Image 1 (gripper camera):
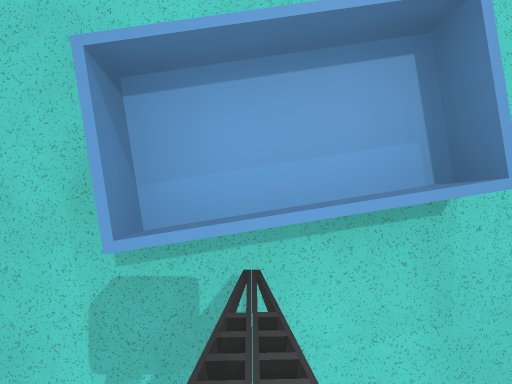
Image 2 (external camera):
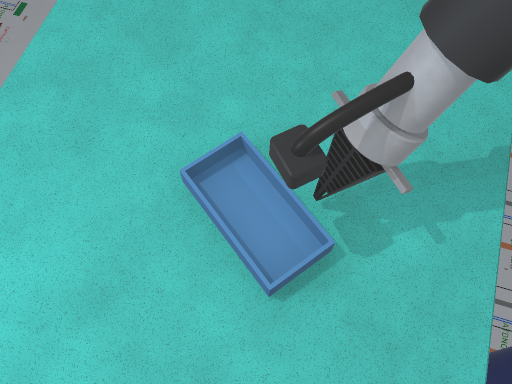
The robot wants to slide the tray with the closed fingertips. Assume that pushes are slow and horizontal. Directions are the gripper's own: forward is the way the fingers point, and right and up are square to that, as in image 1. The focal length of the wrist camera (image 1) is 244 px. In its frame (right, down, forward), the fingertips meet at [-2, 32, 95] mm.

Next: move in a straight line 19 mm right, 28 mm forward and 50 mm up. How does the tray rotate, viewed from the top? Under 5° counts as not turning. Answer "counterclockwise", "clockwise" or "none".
none

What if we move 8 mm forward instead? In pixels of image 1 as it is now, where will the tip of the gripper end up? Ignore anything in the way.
[251, 260]

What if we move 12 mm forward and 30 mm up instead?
[251, 191]

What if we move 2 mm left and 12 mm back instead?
[246, 300]

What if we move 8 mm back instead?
[251, 293]
